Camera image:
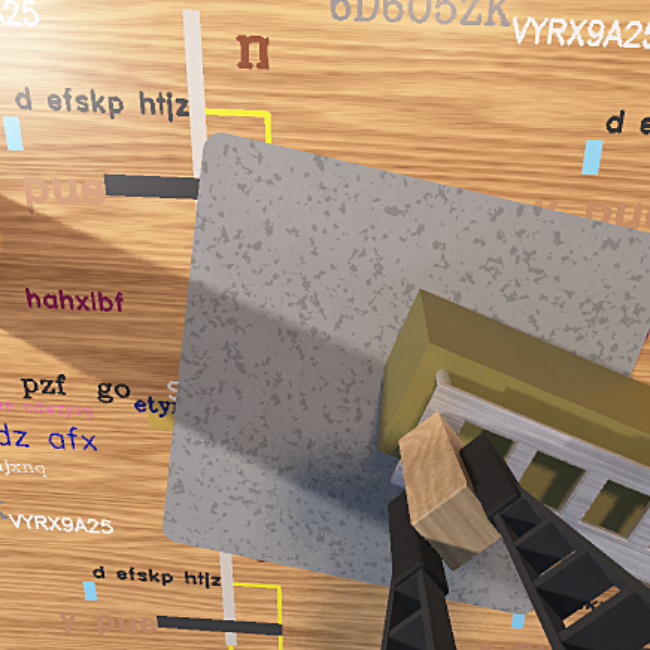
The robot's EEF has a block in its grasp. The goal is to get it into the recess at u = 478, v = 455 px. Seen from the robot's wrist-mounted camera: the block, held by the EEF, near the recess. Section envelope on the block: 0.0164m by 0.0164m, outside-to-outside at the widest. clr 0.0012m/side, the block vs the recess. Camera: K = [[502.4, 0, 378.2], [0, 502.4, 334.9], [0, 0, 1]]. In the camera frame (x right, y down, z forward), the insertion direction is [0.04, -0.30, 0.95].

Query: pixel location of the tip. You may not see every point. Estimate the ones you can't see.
(432,443)

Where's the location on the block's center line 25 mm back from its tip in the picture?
(443,477)

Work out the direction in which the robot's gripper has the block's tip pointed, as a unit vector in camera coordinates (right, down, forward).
[-0.02, -0.18, 0.98]

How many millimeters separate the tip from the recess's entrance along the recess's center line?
3.2 mm

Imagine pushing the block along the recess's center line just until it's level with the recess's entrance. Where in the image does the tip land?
(432,438)

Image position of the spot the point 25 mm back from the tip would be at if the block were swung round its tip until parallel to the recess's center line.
(438,487)

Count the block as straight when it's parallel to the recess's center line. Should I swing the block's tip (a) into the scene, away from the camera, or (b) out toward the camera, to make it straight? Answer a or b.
b

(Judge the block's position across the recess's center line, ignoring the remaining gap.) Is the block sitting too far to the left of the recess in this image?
Yes

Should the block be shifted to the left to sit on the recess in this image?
No

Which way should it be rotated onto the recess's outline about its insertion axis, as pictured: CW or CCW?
CCW

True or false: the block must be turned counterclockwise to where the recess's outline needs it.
True

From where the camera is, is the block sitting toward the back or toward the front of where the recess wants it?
front

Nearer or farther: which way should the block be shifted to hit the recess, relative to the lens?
Farther

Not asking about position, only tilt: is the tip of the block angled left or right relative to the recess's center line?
left

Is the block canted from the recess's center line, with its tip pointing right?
no
